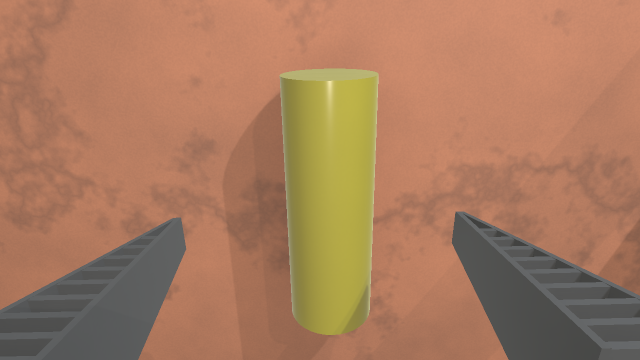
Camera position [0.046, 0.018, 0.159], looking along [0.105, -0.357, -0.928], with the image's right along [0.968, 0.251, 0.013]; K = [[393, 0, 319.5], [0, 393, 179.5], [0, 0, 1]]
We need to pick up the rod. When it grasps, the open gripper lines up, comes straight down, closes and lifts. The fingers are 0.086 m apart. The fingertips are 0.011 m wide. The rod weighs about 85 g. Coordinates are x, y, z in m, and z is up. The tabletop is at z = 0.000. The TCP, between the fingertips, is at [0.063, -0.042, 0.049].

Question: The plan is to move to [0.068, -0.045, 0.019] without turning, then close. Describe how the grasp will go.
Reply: It's held firmly, and lifts cleanly.

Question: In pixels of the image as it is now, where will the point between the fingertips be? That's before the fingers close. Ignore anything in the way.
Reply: [329, 202]

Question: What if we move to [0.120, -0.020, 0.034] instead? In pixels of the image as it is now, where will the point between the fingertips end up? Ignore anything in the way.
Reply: [493, 191]

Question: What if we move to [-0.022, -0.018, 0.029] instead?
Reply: [82, 81]
